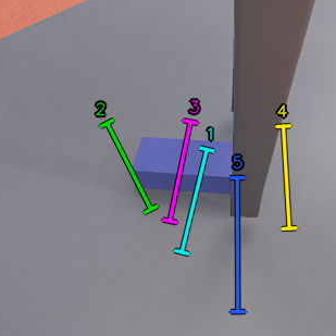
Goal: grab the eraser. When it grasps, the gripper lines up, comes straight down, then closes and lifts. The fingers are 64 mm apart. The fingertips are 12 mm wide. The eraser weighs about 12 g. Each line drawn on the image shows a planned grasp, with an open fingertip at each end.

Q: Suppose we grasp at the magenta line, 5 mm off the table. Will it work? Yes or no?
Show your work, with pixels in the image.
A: Open fingertips: (169, 221) and (190, 121)
Way in: clear.
The fingers overlap it by 7 mm from their tips.
Width at the pads: 21 mm
Once gripped, the pads press on it head-on.
Weight: about 12 g
Center of mass: (196, 165), 7 mm horizontally from the middle of where it's gripped
The pads can hold that.
Answer: Yes
